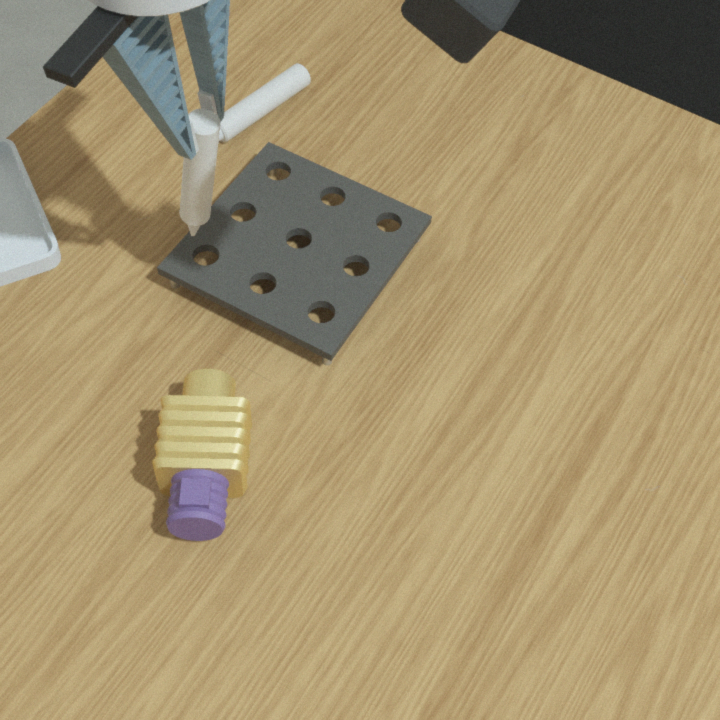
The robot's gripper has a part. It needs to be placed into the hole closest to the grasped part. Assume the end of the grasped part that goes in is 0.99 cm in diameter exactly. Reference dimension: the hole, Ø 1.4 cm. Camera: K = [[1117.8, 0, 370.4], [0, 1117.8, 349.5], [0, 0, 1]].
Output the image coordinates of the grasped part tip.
[192, 234]
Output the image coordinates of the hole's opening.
[206, 254]
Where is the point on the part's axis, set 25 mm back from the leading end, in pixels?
[195, 204]
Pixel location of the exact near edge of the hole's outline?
[207, 265]
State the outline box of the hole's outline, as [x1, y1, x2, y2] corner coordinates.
[192, 244, 219, 265]
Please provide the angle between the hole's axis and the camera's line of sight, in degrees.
39
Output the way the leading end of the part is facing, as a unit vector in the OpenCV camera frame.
[-0.19, 0.48, 0.86]
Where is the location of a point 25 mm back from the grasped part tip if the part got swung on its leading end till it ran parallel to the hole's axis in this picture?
[188, 200]
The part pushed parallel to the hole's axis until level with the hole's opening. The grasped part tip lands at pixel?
[197, 266]
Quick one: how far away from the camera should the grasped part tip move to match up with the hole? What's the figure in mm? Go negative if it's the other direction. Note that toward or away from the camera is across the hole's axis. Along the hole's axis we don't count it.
6.6
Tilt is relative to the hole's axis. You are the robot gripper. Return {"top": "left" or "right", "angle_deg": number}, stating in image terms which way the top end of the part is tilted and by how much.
{"top": "right", "angle_deg": 7}
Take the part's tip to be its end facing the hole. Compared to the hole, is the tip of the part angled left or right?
Left.
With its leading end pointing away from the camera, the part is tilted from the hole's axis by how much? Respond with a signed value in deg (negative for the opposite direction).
7
